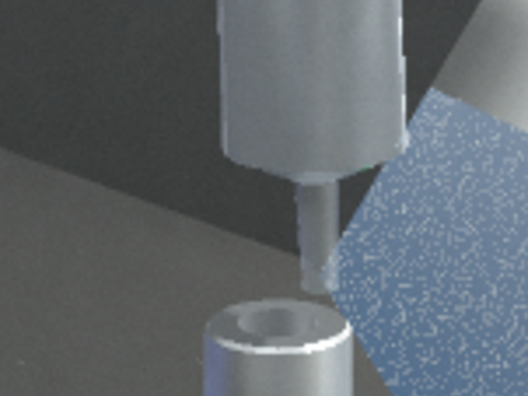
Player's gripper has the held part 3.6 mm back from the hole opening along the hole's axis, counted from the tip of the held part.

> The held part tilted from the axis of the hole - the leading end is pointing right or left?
Right
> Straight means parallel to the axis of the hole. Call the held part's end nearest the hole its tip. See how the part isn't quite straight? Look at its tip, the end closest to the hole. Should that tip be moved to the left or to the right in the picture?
Left
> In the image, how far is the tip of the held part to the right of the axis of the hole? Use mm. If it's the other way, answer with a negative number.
4
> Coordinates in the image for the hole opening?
[278, 322]
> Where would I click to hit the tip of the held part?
[320, 287]
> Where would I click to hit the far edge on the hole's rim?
[278, 308]
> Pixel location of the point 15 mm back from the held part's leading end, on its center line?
[314, 123]
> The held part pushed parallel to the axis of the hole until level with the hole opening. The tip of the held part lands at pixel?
[320, 328]
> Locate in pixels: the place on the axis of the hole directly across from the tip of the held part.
[277, 282]
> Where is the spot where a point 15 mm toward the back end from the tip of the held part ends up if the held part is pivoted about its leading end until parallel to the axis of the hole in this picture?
[318, 120]
